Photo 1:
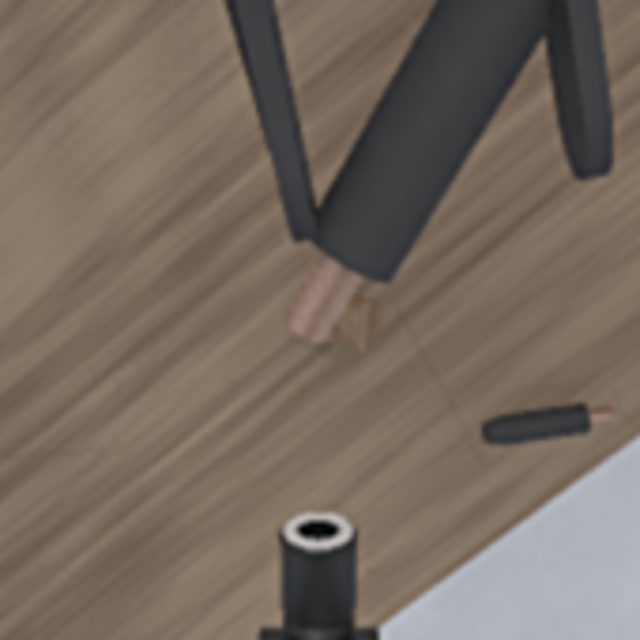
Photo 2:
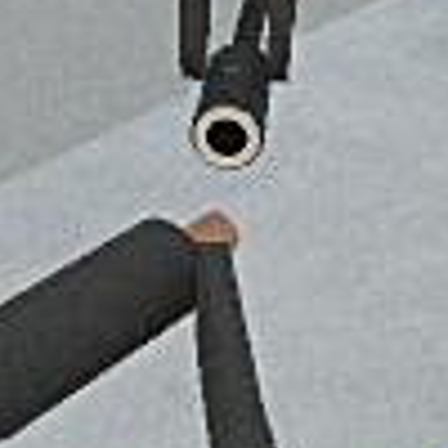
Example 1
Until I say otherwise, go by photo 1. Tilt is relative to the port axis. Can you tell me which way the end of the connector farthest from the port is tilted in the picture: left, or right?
Right

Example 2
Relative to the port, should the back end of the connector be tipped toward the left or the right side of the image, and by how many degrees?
Toward the left side, 30 degrees

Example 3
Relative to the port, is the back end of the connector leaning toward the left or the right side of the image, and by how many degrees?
Toward the right side, 30 degrees

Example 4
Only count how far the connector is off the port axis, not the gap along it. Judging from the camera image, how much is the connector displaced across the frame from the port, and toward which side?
1.8 mm toward the left

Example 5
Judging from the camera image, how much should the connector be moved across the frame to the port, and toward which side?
1.8 mm toward the right
